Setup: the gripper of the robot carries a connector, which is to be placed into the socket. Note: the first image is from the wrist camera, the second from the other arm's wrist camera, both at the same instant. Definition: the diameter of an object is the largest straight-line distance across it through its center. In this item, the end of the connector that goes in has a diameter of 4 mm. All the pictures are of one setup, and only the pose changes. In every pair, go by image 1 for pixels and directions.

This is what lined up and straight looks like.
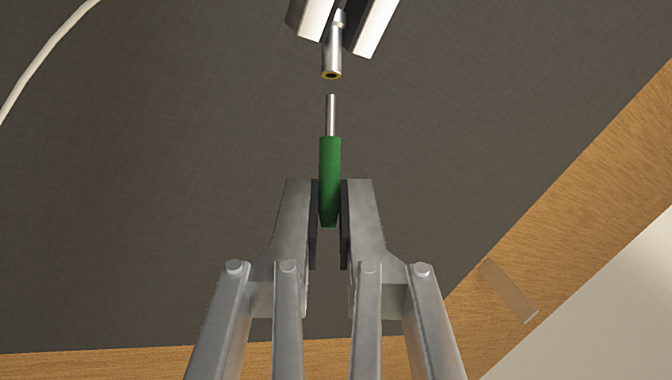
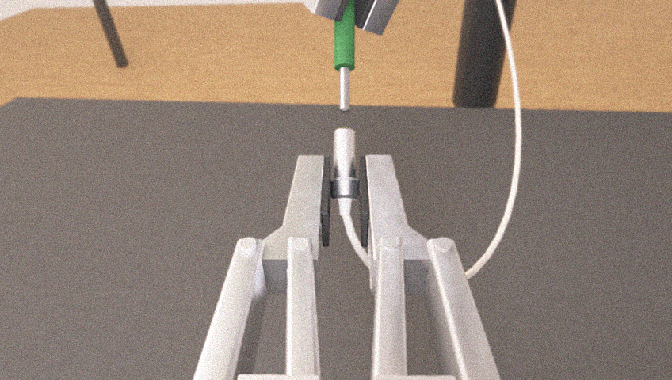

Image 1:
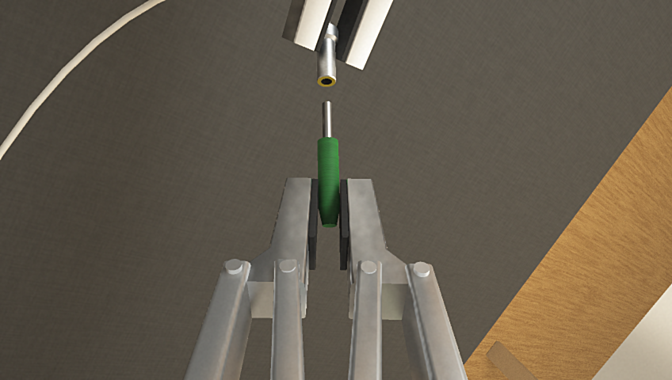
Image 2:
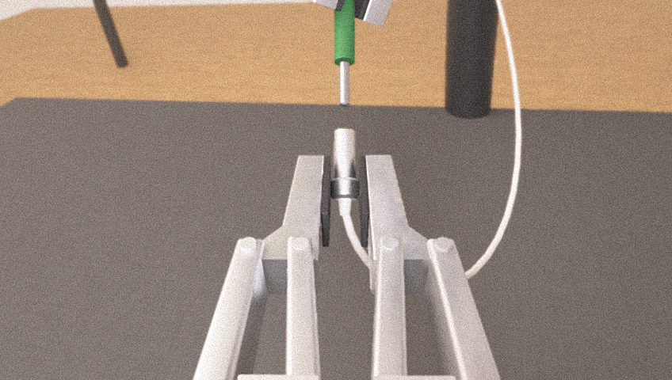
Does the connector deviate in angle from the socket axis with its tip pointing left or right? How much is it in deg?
0°

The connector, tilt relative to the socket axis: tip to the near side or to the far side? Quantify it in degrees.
0°
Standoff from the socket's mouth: 10 mm
